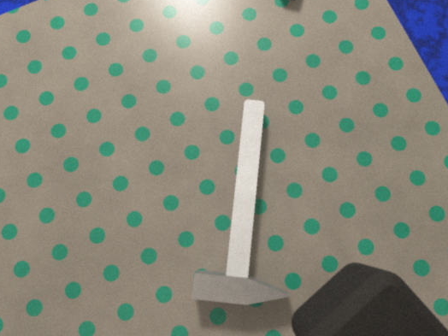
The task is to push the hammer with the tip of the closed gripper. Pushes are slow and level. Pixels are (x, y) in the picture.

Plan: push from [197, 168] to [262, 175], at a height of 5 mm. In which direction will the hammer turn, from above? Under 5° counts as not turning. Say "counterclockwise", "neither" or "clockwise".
clockwise
